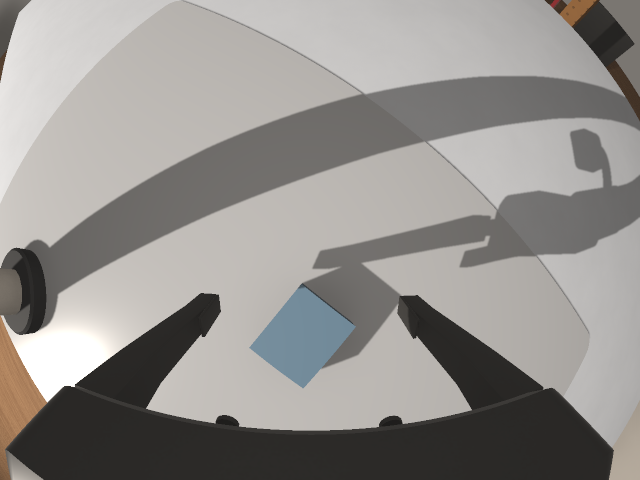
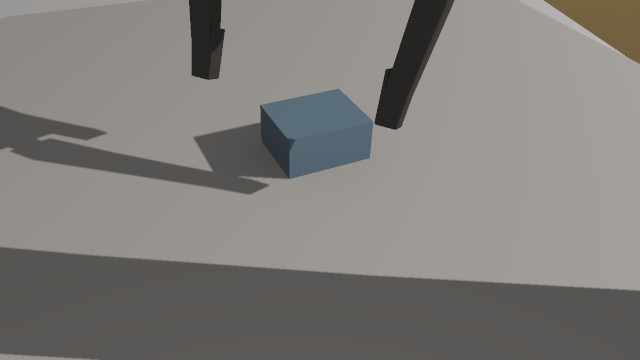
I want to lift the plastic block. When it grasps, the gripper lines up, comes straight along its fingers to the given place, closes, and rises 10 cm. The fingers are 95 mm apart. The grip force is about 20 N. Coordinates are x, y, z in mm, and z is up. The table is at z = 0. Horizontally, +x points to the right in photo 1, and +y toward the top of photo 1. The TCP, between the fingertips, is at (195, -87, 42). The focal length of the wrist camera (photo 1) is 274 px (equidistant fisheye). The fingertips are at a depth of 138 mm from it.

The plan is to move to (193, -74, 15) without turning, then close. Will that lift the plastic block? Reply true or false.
false

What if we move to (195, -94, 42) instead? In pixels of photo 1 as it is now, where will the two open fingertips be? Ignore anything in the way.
(220, 316) and (397, 317)
